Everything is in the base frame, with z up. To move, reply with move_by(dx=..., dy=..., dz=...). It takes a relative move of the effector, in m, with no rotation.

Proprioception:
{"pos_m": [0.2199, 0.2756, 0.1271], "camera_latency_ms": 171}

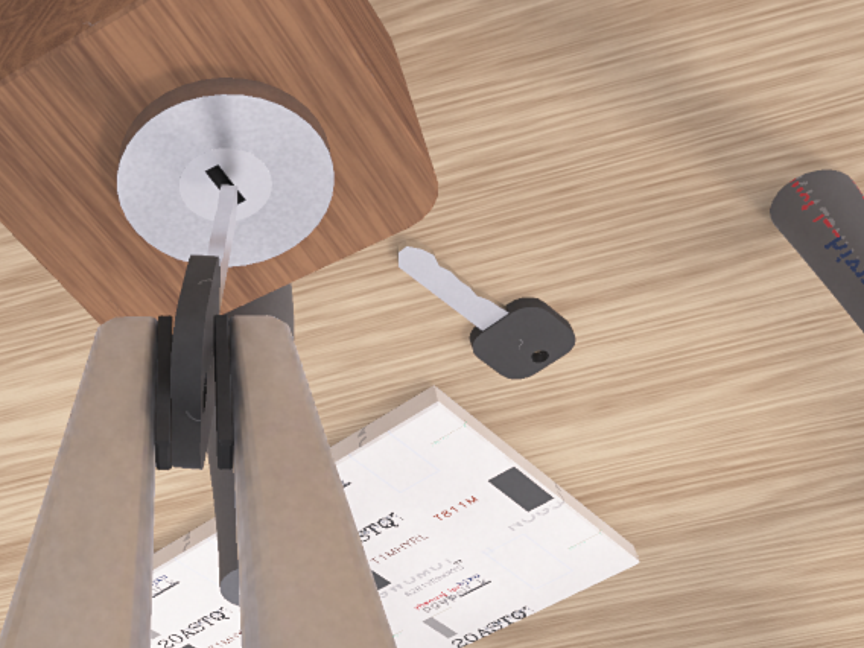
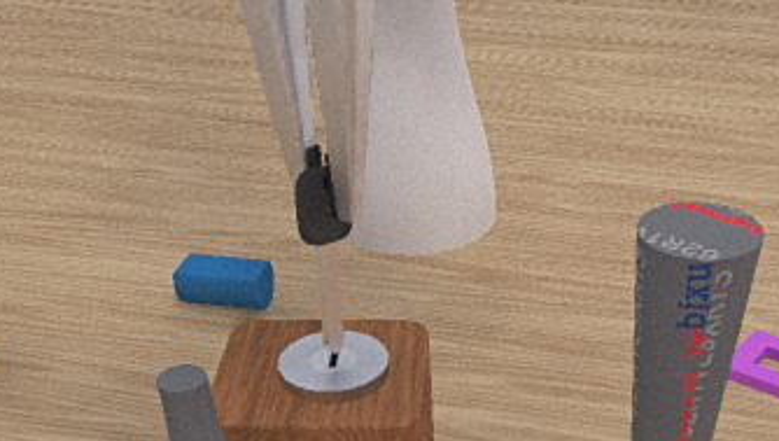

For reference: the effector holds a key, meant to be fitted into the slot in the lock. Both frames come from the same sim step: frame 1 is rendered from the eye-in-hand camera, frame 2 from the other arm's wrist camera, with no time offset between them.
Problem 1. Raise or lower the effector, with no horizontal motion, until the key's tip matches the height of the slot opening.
move_by(dx=0.0000, dy=0.0000, dz=-0.0025)
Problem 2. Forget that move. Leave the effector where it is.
move_by(dx=0.0000, dy=0.0000, dz=0.0000)
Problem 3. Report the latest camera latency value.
171 ms
